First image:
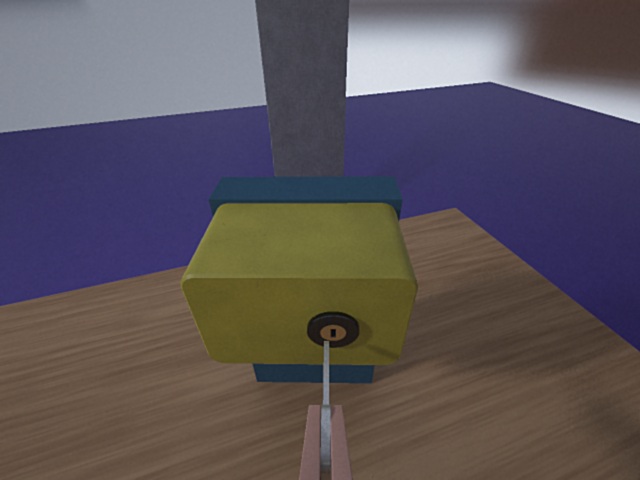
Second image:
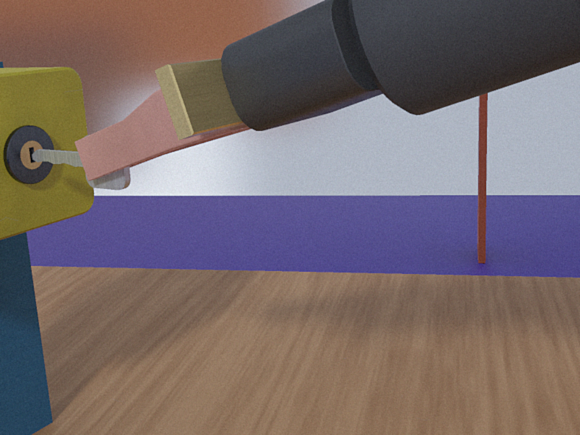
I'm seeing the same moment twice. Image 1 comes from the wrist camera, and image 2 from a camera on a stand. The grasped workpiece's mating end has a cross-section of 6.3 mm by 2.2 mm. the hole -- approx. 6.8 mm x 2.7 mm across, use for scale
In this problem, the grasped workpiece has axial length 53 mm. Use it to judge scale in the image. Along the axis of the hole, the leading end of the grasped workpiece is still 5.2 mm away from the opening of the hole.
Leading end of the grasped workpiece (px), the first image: x=326, y=342
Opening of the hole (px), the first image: x=333, y=333
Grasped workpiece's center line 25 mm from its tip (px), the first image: x=326, y=396
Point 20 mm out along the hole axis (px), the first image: x=333, y=372
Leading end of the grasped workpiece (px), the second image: x=34, y=156
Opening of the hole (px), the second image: x=32, y=155
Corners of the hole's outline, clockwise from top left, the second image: x=28, y=147, x=33, y=146, x=35, y=162, x=30, y=163
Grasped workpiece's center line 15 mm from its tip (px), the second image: x=58, y=158
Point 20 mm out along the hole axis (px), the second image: x=64, y=157
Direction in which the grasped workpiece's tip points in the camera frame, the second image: [-0.85, -0.09, 0.52]
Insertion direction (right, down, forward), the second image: [-0.85, -0.09, 0.52]
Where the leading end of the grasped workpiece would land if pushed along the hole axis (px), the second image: x=26, y=156
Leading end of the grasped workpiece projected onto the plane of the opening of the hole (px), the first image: x=326, y=332
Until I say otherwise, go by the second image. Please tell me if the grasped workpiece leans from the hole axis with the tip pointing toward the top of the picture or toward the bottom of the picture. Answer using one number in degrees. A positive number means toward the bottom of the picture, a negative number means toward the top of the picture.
0
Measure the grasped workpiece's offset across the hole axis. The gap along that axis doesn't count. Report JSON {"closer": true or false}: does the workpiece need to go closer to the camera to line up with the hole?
{"closer": false}
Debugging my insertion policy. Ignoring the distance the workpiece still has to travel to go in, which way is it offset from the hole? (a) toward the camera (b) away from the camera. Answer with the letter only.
a
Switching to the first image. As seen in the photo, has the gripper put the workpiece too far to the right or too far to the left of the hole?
It has put it too far to the left.
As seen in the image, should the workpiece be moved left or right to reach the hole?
Right
